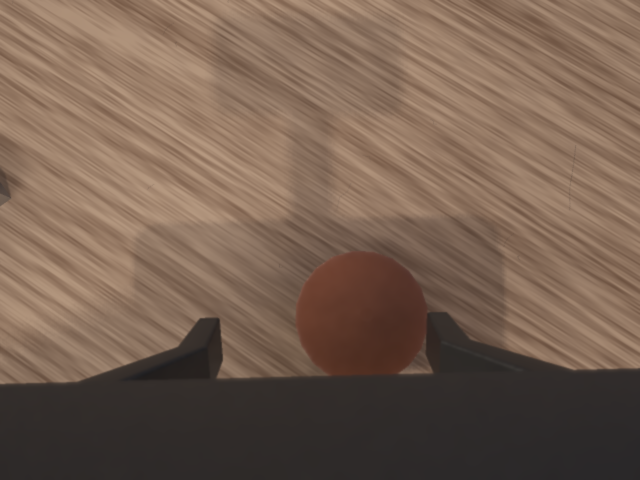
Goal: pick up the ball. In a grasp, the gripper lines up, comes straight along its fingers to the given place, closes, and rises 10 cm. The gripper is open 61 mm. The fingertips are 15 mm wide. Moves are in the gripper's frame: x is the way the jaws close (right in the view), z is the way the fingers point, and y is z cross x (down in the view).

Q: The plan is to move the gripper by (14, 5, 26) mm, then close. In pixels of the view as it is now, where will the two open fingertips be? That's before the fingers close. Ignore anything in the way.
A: (277, 319) and (452, 314)

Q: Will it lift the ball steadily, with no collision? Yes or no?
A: Yes

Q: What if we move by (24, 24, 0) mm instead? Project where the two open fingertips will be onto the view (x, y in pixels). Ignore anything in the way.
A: (305, 408) and (502, 404)

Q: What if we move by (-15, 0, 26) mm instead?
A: (190, 306) and (366, 302)

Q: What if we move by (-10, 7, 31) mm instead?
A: (211, 319) and (381, 315)

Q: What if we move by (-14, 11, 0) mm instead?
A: (177, 372) and (377, 367)
